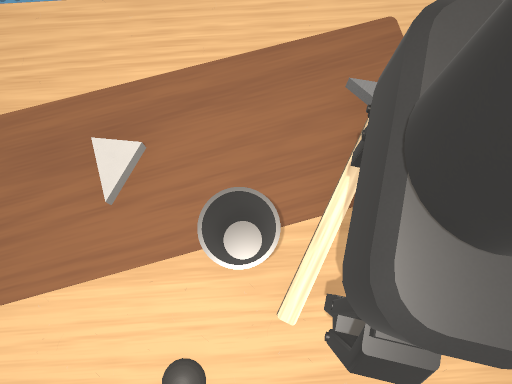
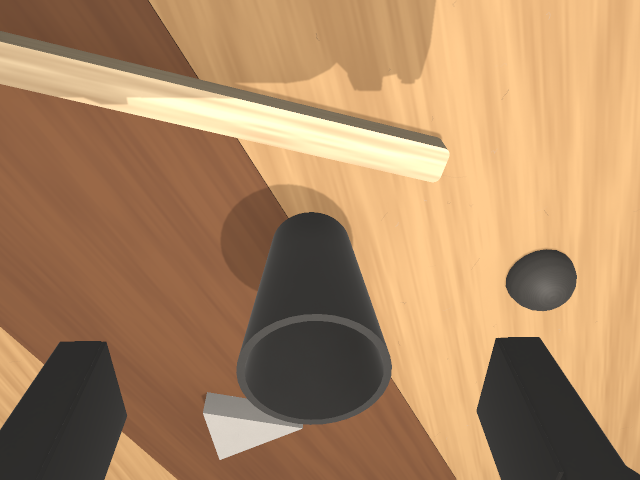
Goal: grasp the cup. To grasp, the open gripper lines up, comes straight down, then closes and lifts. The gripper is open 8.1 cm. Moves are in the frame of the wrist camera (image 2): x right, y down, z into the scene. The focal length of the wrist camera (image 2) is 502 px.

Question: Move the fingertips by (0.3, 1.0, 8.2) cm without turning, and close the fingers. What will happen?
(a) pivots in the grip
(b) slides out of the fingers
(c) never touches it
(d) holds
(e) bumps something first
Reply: c

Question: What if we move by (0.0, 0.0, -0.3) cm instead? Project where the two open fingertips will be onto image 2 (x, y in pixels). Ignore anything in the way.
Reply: (111, 384) and (490, 380)

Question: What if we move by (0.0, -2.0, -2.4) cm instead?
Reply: (59, 302) and (530, 299)
